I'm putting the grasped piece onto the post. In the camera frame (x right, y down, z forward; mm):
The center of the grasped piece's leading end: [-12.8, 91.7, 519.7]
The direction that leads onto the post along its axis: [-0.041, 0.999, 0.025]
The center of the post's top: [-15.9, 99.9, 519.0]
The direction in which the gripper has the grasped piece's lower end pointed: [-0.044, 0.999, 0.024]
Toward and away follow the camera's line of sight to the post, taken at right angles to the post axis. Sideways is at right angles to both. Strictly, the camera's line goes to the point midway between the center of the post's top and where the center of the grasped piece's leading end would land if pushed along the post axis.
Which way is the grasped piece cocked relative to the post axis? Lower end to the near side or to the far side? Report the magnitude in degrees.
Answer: 0°
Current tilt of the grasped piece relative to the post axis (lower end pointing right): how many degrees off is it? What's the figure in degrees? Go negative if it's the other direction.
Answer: 0
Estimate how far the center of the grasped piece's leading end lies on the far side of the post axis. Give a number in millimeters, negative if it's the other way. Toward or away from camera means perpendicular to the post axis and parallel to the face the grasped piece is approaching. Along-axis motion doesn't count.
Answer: 0.9
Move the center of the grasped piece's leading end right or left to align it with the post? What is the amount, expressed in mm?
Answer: 2.8 mm left
